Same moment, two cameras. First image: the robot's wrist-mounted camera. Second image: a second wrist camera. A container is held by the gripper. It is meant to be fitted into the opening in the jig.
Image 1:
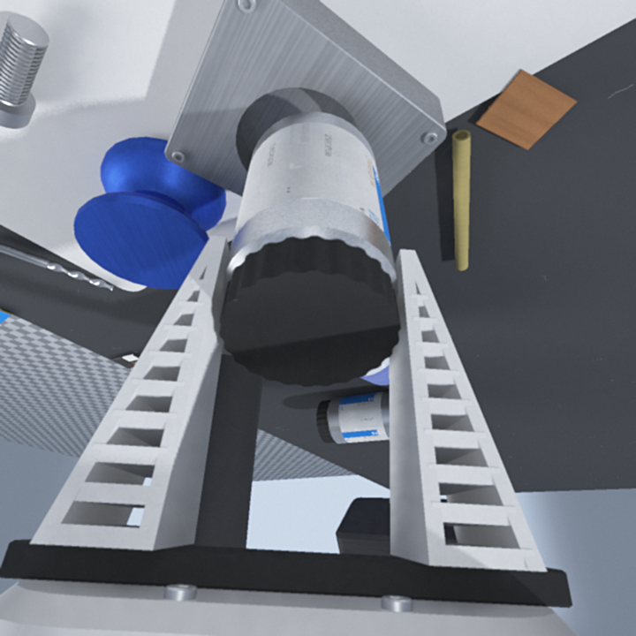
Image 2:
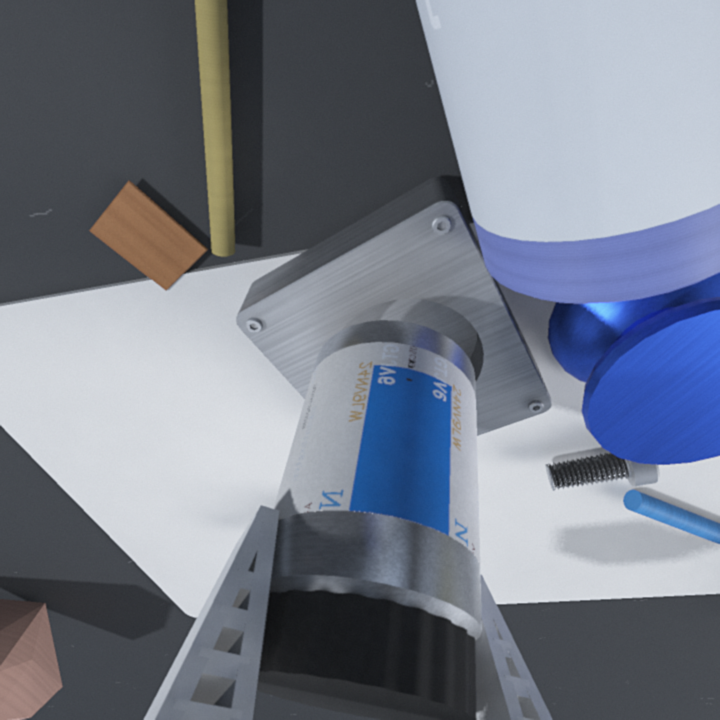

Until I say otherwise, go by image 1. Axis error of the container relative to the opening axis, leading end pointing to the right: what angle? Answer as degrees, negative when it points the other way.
-1
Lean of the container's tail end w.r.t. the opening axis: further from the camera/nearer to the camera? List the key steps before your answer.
If it were straight, the container would be seen about 39° from end-on
It's seen about 29° from end-on
Its tail end leans 39 - 29 = 10° nearer to the camera, so its leading end points further from the camera
So: nearer
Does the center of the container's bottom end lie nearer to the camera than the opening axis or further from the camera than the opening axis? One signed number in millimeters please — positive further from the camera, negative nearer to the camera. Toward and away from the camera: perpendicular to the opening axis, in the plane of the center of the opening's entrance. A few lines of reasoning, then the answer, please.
Image 1: leading end at (313,174), opening at (299,150)
Image 2: leading end at (394,374), opening at (406,363)
Let g be the gap along the axis, d the offset away from image 1's camera, and s the offset to the right in image 1
s ≈ 6.2 mm
In image 1 it looks 7.7 mm out along the axis: 0.59 g + 0.8 d - 0.02 s = 7.7
In image 2 it looks 2.9 mm out along the axis: 0.63 g - 0.63 d - 0.46 s = 2.9
Solving: g = 10.9 mm, d = 1.8 mm
So: 1.8
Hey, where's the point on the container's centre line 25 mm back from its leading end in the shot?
(312,211)
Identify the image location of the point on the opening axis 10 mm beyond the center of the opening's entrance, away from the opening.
(297,167)
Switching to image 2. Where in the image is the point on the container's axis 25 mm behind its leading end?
(384,445)
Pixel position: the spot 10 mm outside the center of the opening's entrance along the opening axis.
(408,384)
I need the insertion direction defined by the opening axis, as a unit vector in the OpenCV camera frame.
[0.04, -0.62, 0.78]
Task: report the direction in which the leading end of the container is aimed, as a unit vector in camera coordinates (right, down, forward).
[0.15, -0.73, 0.67]
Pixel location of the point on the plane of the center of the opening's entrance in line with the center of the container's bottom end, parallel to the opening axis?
(393,352)
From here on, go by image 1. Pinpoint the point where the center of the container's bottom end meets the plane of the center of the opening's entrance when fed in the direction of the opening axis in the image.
(314,155)
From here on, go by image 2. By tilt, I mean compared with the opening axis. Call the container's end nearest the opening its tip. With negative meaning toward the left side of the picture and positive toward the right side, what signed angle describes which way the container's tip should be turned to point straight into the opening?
-7°
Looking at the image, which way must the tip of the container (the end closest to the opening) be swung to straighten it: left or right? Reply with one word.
left
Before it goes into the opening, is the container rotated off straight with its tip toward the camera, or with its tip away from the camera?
It's rotated with its tip toward the camera.
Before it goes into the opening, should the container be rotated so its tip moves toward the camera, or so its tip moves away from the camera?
It should be rotated so its tip moves away from the camera.
